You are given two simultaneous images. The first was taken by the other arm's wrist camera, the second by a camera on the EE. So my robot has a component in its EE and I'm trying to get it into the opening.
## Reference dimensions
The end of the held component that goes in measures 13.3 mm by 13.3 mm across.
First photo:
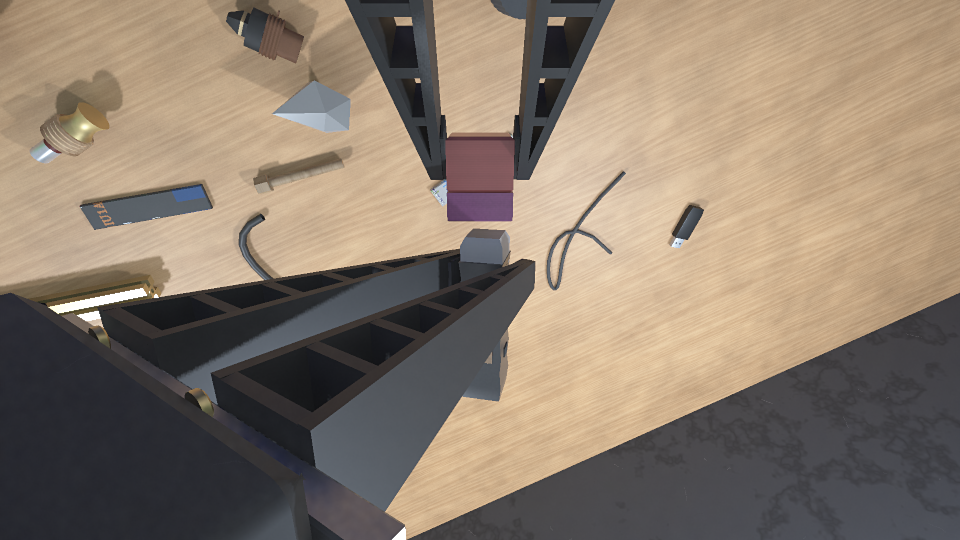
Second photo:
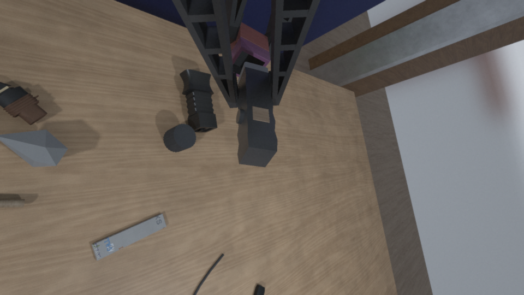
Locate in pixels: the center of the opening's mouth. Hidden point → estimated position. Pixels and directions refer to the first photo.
(480, 214)
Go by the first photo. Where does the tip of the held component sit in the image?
(485, 233)
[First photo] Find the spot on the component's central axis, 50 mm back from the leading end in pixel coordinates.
(485, 370)
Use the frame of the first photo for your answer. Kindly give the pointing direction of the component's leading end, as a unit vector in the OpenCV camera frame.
[0.00, -0.94, -0.34]
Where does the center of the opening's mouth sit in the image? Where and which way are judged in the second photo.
(247, 66)
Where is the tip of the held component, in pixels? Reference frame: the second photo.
(252, 71)
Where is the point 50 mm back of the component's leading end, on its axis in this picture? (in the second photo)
(256, 144)
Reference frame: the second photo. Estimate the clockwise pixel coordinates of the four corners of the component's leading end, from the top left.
(245, 61), (264, 66), (258, 80), (240, 76)
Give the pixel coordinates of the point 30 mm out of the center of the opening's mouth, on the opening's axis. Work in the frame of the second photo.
(248, 104)
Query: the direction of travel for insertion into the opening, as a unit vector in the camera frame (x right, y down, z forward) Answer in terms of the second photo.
[-0.06, -0.83, 0.55]
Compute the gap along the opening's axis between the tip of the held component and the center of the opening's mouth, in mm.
5.7 mm
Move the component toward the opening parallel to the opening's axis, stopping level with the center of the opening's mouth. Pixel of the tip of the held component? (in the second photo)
(251, 65)
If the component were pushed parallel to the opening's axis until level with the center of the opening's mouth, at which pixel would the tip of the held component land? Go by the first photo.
(485, 216)
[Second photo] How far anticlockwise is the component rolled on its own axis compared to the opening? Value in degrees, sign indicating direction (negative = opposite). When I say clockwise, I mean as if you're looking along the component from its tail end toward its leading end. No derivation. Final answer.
12.9
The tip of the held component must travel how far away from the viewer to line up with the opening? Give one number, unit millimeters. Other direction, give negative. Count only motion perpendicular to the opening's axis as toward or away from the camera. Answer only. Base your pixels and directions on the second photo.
0.8
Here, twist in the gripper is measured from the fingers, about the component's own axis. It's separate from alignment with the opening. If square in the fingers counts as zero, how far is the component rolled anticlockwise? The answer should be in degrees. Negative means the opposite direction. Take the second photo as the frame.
-21.3
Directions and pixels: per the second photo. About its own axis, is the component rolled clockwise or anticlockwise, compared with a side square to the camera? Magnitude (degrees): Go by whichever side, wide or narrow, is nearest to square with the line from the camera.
clockwise, 21.3°
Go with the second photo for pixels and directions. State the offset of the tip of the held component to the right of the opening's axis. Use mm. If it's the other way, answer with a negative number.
2.7
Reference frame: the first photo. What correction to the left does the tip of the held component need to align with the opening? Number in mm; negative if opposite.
1.9
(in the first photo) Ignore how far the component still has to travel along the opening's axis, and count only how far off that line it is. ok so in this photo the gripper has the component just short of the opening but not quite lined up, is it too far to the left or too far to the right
too far to the right
